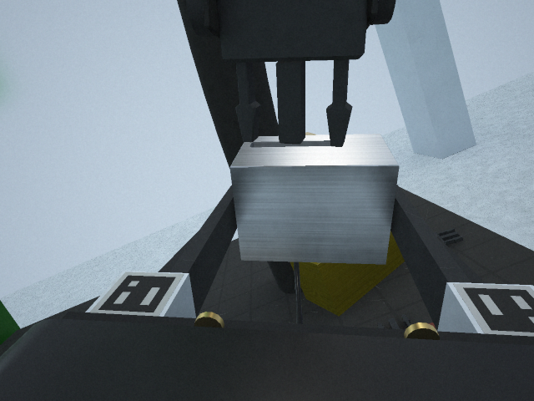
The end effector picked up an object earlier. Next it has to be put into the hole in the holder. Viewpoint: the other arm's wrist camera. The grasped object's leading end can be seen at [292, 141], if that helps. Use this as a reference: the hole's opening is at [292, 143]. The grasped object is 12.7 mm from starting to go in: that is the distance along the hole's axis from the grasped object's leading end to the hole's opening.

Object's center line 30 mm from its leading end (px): [290, 25]
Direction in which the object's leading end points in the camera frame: [0.06, 0.88, 0.47]
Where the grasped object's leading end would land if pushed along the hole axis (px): [293, 180]

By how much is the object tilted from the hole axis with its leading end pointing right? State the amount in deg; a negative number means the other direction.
-0.3

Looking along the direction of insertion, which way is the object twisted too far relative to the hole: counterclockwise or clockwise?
clockwise

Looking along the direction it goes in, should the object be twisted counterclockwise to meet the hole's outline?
Yes.

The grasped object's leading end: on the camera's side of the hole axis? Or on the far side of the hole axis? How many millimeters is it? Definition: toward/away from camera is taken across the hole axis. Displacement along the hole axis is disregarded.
Camera's side, 35.2 mm
